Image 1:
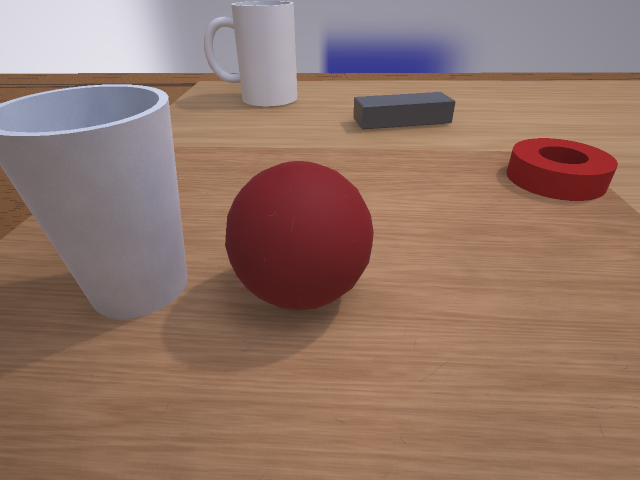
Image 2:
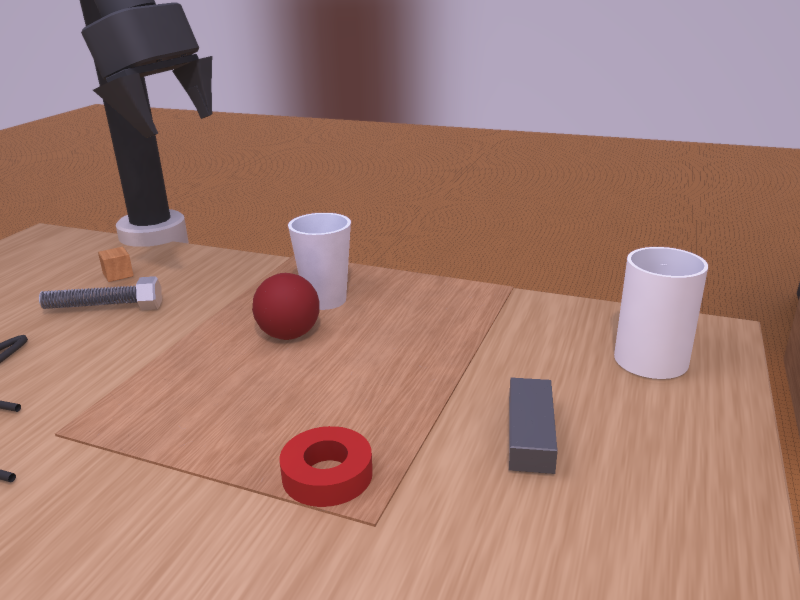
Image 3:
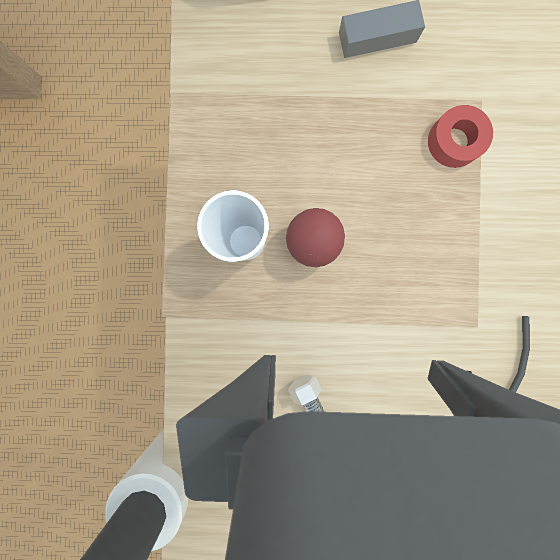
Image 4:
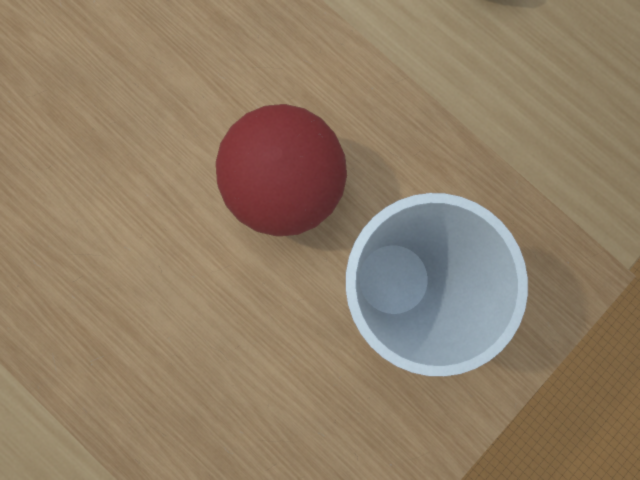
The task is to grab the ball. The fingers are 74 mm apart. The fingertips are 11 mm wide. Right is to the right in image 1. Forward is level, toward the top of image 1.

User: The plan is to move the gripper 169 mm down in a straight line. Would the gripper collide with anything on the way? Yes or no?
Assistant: No
